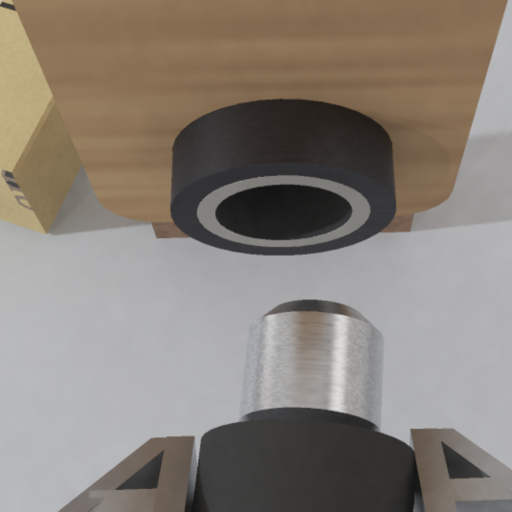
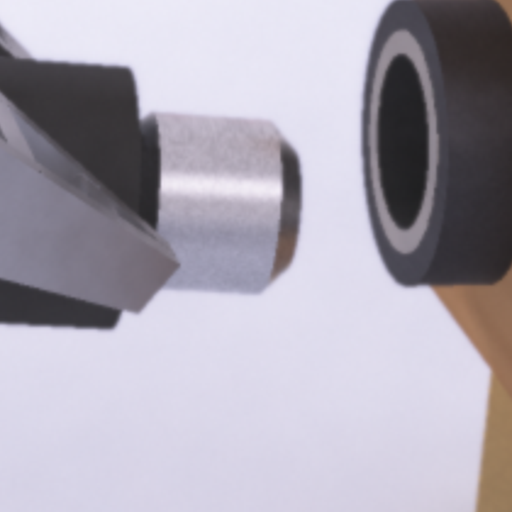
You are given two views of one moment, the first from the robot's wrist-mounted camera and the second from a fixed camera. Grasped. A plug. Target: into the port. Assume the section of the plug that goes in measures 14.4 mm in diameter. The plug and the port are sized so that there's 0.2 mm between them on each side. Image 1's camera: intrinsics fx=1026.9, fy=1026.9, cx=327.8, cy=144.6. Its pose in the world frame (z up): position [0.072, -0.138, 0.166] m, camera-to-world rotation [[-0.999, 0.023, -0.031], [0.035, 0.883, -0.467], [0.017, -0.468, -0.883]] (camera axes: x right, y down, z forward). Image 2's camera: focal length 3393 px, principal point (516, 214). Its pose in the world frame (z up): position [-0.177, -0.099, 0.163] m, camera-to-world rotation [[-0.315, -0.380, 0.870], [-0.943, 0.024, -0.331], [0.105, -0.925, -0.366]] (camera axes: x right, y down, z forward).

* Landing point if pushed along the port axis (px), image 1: (314, 229)
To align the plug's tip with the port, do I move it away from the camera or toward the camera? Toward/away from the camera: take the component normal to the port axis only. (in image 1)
Toward
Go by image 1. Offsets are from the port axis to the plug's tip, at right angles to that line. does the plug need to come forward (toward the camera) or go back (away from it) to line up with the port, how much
forward, 4.4 mm
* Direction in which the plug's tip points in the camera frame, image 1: [0.06, -0.86, 0.51]
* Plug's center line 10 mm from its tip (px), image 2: (168, 201)
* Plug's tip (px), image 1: (317, 317)
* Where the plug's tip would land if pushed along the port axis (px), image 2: (409, 206)
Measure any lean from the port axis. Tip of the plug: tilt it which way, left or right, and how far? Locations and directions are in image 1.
6° to the left
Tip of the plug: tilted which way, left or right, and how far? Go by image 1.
6° to the right
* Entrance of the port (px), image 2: (402, 142)
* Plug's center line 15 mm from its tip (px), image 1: (307, 460)
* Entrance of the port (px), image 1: (284, 213)
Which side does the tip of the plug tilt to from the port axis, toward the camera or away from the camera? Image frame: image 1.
Away
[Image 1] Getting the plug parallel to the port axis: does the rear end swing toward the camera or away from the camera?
Away
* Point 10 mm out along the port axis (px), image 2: (286, 144)
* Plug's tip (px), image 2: (289, 209)
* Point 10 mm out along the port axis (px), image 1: (285, 302)
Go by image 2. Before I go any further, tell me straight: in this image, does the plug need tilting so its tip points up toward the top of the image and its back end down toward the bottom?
Yes
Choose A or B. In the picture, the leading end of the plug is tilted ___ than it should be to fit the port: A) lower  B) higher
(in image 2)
A
